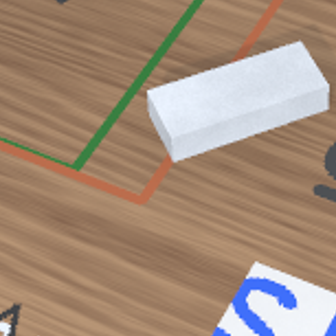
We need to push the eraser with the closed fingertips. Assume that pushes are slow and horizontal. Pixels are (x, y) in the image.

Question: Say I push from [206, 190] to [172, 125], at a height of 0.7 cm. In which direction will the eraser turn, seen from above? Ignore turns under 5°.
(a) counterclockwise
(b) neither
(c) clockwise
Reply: c
